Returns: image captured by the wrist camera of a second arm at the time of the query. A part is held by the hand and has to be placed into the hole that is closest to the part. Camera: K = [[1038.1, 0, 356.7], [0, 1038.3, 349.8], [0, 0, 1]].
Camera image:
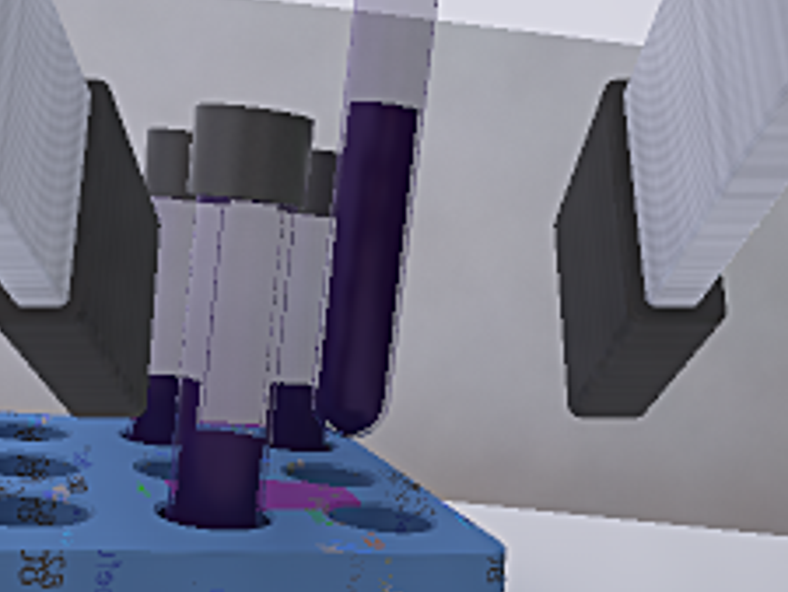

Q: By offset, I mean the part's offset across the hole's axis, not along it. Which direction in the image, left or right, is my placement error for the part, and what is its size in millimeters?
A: Right, 2 mm
